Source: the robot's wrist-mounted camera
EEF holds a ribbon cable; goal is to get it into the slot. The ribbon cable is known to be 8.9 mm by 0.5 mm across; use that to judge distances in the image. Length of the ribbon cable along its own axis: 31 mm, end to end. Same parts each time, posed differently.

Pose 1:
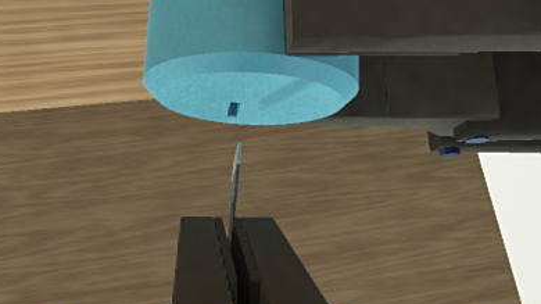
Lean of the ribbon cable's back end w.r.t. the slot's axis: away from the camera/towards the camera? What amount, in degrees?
12.8° towards
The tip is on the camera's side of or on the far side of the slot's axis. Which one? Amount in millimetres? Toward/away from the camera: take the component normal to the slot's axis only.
3.0 mm to the far side
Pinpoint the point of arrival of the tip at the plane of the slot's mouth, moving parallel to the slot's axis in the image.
[238, 115]
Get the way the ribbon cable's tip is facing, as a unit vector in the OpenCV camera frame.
[0.12, -0.87, 0.48]

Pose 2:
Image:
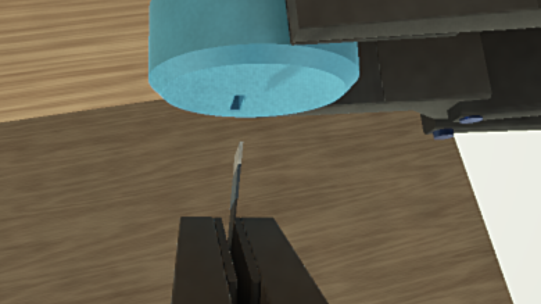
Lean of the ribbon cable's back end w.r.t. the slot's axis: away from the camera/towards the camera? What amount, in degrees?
5.4° towards
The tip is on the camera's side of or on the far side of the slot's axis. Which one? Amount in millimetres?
2.0 mm to the camera's side
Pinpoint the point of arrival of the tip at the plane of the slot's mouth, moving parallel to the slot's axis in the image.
[237, 100]
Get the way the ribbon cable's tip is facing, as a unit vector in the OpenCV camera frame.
[0.12, -0.92, 0.36]

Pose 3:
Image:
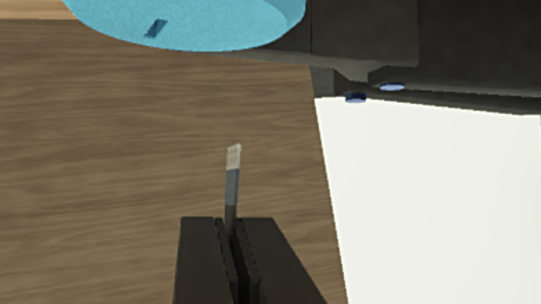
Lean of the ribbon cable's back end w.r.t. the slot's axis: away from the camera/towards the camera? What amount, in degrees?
3.9° away
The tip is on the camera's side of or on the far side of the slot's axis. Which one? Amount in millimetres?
14.9 mm to the far side
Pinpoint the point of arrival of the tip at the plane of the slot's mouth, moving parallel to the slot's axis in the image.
[240, 63]
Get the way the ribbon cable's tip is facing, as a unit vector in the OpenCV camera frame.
[0.07, -0.99, 0.15]

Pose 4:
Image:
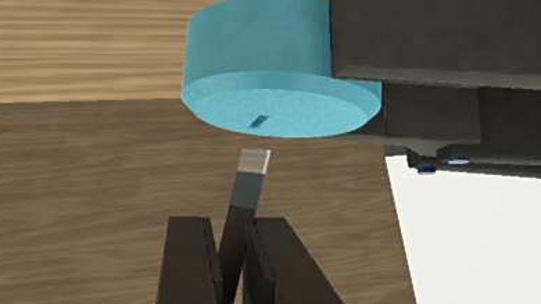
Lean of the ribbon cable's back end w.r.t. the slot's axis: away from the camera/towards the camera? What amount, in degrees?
6.4° away
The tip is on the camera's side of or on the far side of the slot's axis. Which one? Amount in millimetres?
14.6 mm to the camera's side
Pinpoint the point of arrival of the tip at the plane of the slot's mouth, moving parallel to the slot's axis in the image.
[259, 100]
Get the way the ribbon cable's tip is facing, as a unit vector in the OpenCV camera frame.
[0.25, -0.96, 0.16]

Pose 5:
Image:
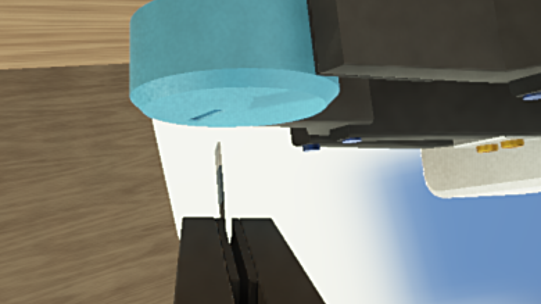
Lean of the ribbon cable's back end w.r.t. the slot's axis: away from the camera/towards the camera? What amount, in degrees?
0.6° towards
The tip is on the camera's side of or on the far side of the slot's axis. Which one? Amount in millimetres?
4.7 mm to the camera's side
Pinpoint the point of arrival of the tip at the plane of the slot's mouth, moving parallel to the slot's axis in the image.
[216, 109]
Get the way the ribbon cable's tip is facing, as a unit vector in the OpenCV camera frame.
[-0.06, -0.97, 0.25]

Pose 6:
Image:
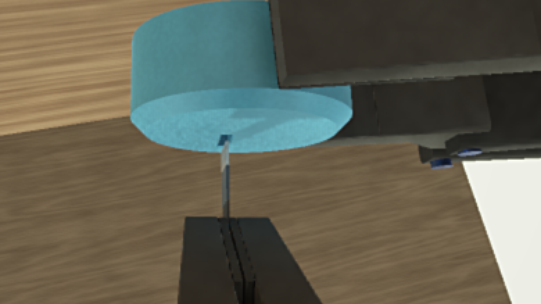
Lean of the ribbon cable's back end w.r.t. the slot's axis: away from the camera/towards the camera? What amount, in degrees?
0.0°
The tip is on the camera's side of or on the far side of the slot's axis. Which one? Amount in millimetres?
0.0 mm
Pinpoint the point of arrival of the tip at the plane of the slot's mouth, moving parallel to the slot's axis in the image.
[224, 141]
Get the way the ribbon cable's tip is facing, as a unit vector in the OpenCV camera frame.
[0.01, -0.96, 0.28]

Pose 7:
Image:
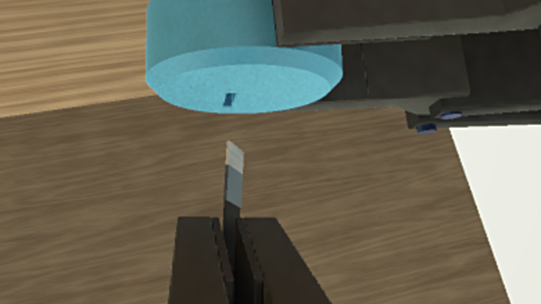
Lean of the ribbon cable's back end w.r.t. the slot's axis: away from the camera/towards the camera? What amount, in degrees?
0.4° towards
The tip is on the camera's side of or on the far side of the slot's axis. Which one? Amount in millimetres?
12.3 mm to the camera's side
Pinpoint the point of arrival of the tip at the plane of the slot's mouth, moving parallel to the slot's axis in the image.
[234, 82]
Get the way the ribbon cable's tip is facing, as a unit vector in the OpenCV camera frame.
[0.08, -0.96, 0.28]

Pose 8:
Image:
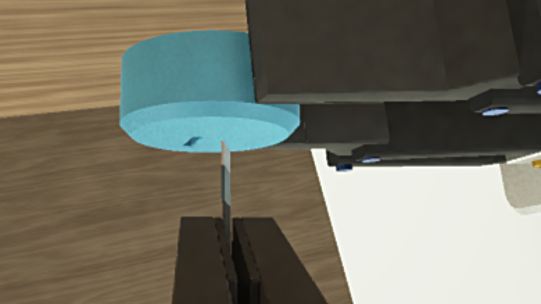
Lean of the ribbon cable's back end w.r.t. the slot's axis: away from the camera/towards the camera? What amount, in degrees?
0.1° away
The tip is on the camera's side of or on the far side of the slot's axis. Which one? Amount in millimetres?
25.7 mm to the camera's side
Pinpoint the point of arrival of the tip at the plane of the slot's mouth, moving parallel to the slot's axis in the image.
[225, 110]
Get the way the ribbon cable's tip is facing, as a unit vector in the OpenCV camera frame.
[0.01, -0.96, 0.28]
